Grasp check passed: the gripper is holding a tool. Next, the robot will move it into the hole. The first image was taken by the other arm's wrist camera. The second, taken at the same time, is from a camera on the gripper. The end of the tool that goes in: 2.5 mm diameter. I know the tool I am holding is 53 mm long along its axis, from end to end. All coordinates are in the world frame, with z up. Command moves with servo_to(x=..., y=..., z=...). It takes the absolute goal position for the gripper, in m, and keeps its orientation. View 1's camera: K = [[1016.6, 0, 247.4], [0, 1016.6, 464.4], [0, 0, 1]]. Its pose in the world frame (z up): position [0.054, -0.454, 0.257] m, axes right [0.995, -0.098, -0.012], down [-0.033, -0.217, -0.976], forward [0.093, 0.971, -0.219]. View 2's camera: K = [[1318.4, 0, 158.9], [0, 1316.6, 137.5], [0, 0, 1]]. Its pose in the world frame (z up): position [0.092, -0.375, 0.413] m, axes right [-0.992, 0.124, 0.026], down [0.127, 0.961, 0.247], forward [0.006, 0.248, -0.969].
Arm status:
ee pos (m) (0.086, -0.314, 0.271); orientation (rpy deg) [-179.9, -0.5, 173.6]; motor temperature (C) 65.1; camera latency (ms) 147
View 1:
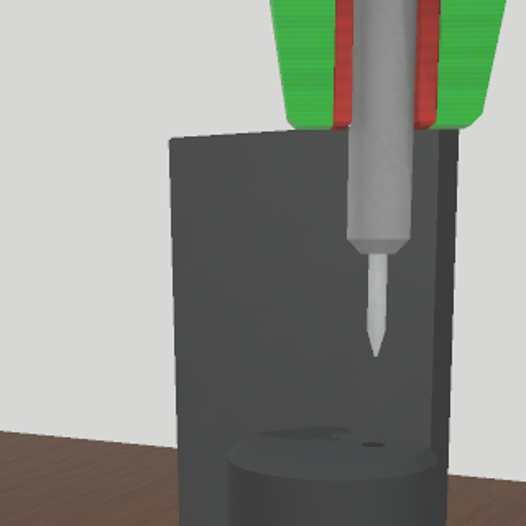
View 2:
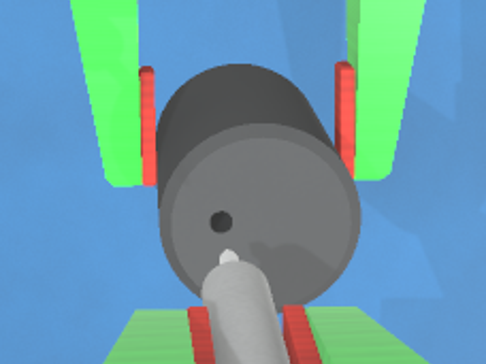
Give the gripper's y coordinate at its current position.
-0.314 m
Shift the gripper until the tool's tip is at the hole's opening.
servo_to(x=0.086, y=-0.314, z=0.258)
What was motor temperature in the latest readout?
65.1 C
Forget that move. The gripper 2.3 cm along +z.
servo_to(x=0.086, y=-0.314, z=0.294)
